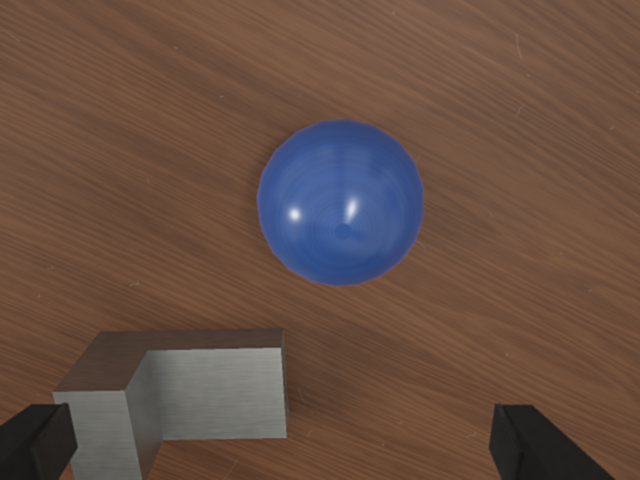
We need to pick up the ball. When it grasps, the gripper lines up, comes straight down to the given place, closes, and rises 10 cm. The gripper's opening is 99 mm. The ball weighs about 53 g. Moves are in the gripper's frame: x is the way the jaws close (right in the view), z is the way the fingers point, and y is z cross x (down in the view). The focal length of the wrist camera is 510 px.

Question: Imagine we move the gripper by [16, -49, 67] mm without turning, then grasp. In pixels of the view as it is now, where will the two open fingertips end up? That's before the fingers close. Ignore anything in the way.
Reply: [191, 162] and [495, 161]

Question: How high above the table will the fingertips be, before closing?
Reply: 28 mm

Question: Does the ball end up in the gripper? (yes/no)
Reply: yes
